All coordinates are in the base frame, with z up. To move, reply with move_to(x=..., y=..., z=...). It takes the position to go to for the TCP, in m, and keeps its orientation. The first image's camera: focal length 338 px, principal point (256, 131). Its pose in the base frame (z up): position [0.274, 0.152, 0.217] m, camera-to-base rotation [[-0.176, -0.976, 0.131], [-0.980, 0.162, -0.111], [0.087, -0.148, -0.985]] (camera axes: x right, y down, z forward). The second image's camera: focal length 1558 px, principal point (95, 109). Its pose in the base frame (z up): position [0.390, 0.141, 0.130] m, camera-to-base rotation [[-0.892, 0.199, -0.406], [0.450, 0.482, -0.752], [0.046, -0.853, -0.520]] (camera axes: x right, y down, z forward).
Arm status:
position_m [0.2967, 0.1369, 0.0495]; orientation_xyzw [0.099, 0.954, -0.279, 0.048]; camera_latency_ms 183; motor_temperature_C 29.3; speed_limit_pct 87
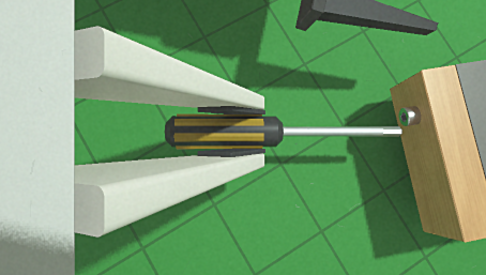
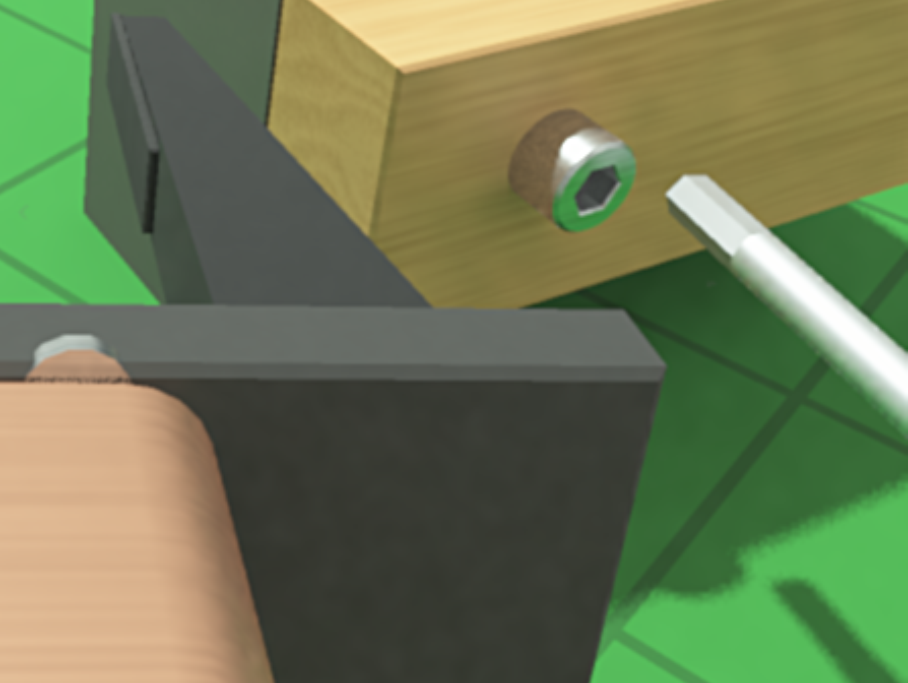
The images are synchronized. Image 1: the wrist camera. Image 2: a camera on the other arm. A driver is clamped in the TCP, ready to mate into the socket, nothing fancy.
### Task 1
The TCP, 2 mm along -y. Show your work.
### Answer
Now at [0.2967, 0.1369, 0.0495]
Move by [0.0000, -0.0020, 0.0000]
x: 0.2967 + 0.0000 = 0.2967
y: 0.1369 - 0.0020 = 0.1349
z: 0.0495 + 0.0000 = 0.0495
So: move_to(x=0.2967, y=0.1349, z=0.0495)
